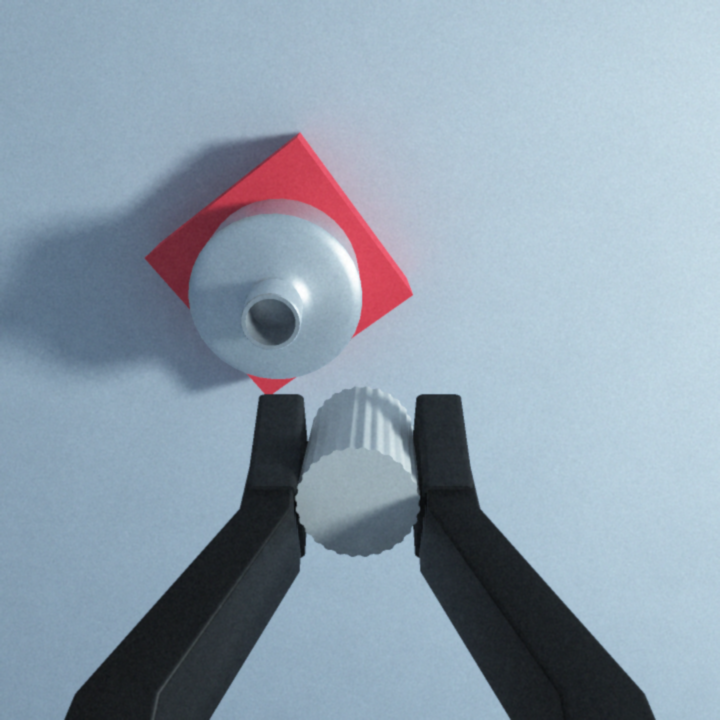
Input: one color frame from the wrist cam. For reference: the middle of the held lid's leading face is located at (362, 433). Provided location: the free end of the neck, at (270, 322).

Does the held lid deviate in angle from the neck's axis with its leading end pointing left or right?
Right
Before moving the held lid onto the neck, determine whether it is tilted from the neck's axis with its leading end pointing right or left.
Right
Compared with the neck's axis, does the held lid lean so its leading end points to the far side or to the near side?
Far side
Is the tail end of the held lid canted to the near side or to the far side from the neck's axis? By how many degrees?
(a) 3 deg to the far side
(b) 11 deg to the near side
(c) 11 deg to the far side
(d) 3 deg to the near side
d
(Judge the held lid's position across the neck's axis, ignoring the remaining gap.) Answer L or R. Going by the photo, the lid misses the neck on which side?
R
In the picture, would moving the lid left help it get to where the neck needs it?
Yes
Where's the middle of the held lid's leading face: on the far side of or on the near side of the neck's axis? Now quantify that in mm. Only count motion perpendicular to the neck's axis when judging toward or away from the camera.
10.3 mm to the far side
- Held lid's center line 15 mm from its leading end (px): (360, 467)
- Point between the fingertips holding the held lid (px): (360, 434)
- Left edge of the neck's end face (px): (240, 320)
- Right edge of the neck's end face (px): (301, 324)
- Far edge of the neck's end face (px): (269, 350)
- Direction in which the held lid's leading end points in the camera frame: [0.03, -0.32, 0.95]
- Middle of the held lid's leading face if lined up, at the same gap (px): (256, 384)
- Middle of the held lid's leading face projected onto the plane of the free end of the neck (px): (355, 364)
